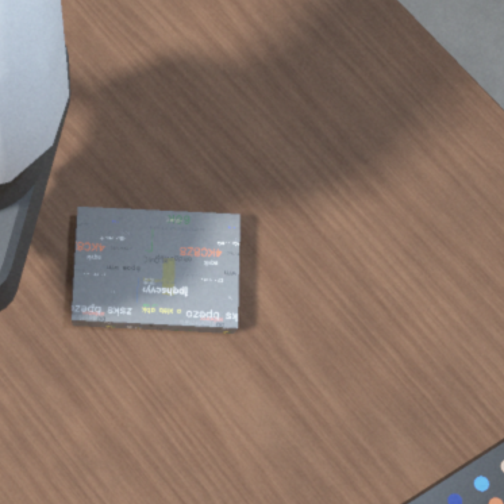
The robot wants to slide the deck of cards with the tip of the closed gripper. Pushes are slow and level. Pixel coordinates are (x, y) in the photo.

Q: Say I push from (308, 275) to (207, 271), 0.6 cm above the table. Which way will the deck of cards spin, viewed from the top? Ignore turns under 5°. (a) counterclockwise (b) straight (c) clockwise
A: b
